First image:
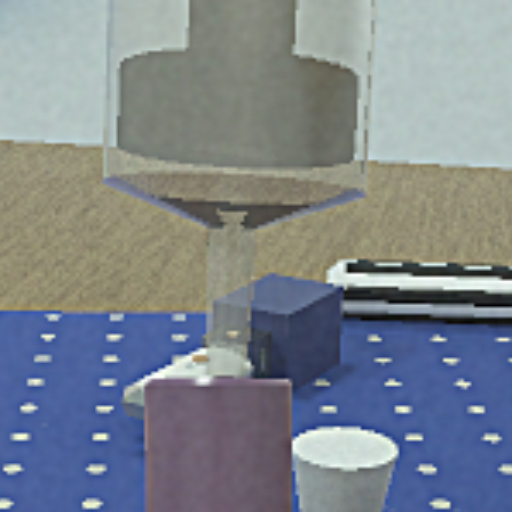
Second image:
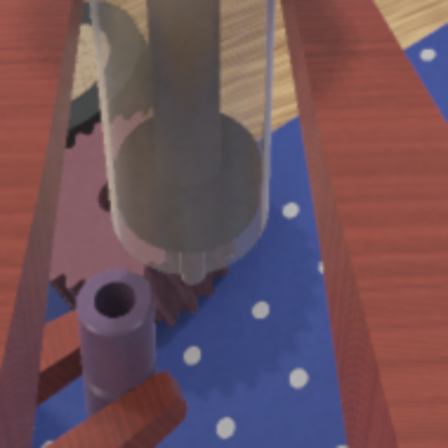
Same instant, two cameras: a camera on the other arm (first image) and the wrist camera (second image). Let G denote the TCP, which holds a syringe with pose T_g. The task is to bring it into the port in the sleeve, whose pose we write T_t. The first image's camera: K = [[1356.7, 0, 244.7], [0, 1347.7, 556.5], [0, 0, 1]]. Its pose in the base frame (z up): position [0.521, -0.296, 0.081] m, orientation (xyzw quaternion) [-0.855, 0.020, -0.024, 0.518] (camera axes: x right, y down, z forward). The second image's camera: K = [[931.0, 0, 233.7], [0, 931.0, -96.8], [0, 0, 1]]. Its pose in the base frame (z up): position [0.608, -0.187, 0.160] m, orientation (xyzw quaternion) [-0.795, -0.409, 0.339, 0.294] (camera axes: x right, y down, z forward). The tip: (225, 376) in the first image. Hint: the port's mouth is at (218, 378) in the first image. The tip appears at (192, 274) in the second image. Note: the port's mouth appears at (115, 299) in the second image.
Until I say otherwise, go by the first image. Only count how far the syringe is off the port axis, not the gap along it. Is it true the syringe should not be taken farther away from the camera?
Yes
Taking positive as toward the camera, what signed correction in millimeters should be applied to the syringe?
+11 mm
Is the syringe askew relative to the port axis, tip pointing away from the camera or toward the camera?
away
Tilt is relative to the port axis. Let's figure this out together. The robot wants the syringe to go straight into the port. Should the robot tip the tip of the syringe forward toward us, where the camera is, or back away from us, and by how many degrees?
Forward toward us, 2 degrees.
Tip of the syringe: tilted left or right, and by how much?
Left by 3°
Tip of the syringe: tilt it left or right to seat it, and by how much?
Right by 3°
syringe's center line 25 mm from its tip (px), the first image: (240, 55)
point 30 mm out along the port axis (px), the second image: (103, 138)
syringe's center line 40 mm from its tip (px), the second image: (185, 66)
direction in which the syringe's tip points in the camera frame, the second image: [0.00, 0.84, 0.55]
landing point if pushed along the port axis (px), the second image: (192, 276)
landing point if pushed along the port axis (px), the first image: (225, 379)
